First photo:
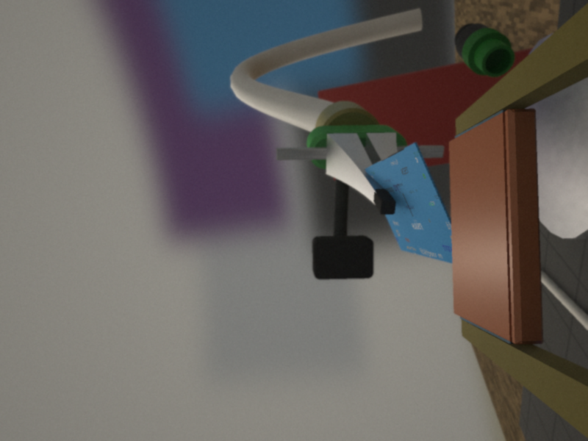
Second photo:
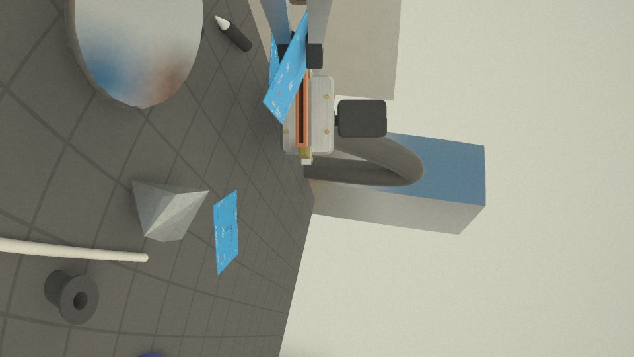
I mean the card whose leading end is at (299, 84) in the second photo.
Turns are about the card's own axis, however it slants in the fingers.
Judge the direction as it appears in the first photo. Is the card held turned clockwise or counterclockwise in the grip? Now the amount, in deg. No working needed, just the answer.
23.6° counterclockwise
